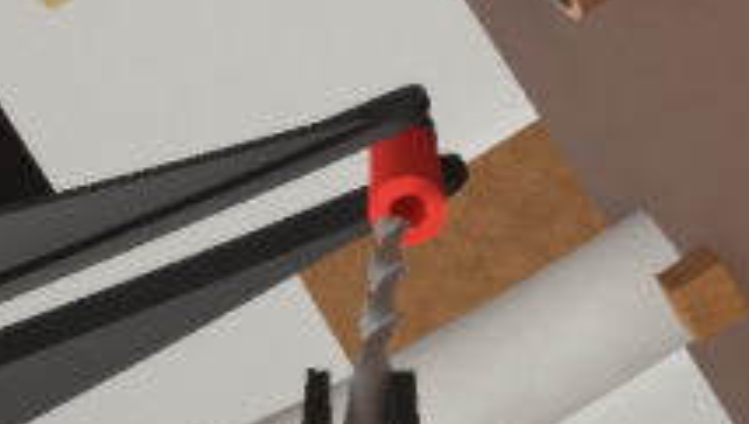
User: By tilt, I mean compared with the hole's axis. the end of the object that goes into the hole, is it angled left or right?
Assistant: right

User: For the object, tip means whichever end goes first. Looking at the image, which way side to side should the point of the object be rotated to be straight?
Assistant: Left

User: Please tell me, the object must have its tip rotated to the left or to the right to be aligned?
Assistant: To the left.

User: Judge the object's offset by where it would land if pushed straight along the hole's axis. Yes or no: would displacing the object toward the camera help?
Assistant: No

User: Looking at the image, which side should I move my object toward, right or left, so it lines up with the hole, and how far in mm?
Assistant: Right, 1.5 mm

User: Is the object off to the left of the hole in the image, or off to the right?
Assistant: It's off to the left.

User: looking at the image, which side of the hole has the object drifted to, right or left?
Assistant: left

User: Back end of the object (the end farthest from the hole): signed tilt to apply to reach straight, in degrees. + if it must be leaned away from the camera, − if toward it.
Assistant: 2°

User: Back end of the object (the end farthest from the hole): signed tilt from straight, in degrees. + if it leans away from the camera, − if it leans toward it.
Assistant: -2°
